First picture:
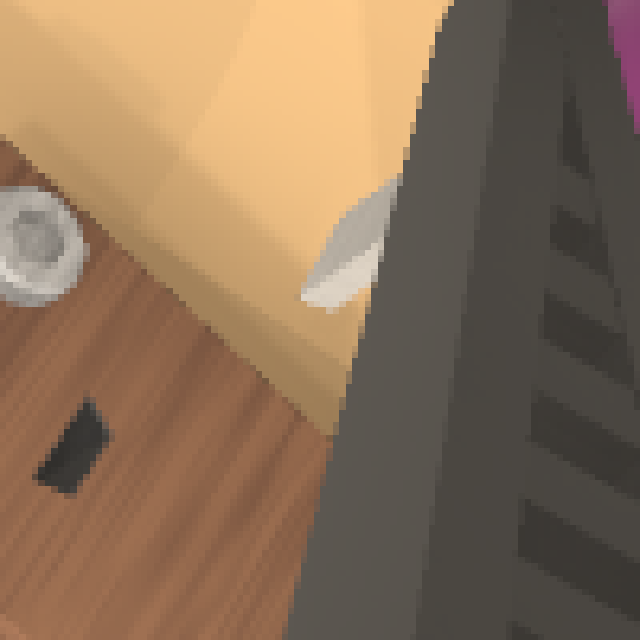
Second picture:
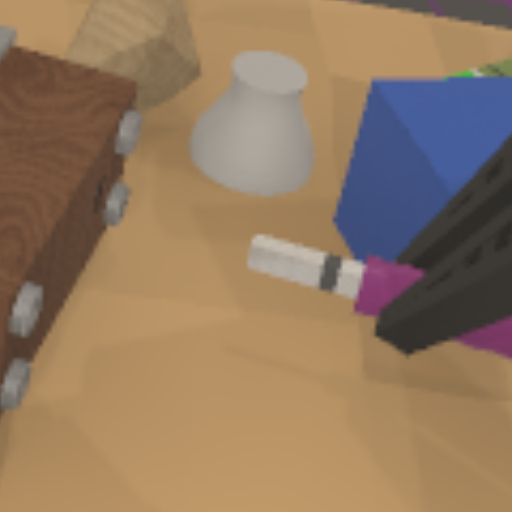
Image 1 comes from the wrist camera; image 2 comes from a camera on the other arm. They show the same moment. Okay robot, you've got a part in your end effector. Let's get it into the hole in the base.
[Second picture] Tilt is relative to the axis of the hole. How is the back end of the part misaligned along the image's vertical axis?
Tilted up
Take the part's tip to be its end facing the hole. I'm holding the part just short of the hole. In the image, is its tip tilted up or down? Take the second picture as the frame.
Down
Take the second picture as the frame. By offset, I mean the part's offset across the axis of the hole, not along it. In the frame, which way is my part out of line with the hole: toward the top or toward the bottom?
bottom
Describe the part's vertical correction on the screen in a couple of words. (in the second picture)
Move it up
